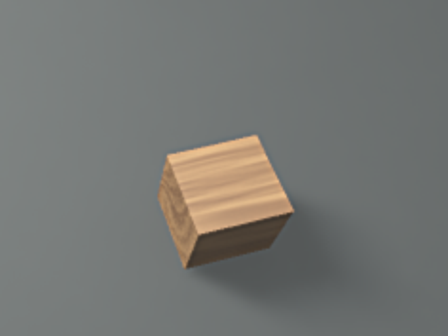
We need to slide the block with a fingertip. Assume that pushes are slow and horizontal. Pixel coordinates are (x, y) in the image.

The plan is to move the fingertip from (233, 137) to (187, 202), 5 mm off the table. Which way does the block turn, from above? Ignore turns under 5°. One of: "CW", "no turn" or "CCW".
CCW
